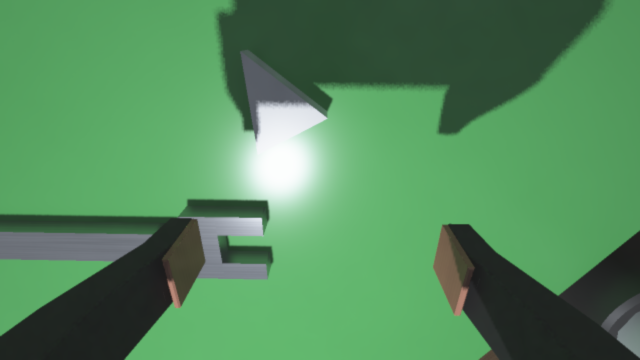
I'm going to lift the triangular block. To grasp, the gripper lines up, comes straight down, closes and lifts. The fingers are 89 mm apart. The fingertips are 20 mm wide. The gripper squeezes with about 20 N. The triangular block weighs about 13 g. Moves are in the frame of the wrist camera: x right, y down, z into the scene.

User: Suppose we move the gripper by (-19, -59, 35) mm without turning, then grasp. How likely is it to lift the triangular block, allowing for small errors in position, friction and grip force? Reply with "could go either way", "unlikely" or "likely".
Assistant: could go either way
